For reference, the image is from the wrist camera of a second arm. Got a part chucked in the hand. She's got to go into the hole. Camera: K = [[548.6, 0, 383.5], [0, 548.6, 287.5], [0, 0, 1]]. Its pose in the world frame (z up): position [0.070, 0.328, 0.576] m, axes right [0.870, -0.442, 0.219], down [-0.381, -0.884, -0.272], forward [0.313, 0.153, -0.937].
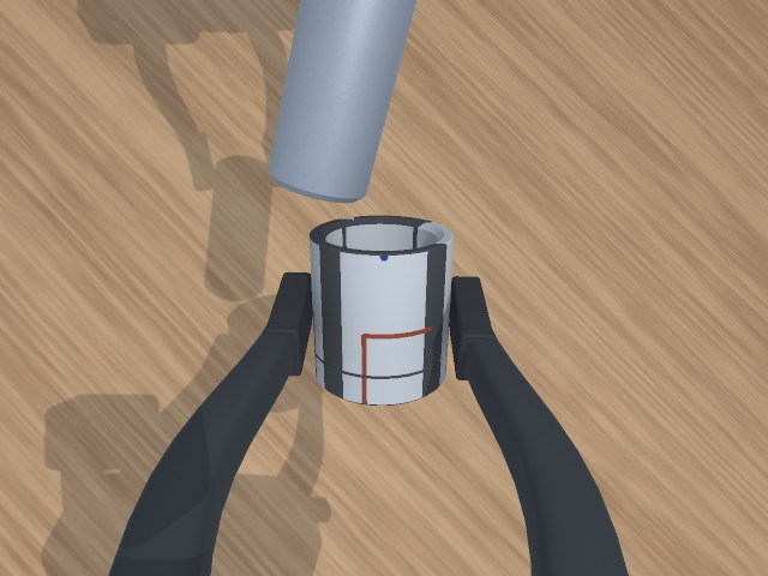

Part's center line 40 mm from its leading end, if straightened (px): (310, 33)
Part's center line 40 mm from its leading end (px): (349, 39)
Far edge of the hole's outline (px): (378, 218)
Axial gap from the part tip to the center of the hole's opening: 11 mm
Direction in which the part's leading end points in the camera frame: [-0.26, 0.89, 0.37]

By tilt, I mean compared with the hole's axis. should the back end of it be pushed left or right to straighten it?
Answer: left

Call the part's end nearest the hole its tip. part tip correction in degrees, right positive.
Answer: 15

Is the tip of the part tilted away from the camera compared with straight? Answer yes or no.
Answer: yes

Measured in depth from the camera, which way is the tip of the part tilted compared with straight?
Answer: Away from the camera

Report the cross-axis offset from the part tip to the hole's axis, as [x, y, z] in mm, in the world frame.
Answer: [13.0, -11.8, 9.7]
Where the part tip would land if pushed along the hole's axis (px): (317, 225)
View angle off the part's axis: 76°

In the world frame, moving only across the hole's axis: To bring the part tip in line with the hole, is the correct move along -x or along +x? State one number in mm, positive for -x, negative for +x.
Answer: -13
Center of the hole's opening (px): (381, 232)

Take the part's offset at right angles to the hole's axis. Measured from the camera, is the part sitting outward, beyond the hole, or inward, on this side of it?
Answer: Outward
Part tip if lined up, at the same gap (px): (381, 194)

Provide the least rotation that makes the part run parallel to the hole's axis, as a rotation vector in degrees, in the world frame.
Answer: [-7, -6, 11]
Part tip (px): (316, 188)
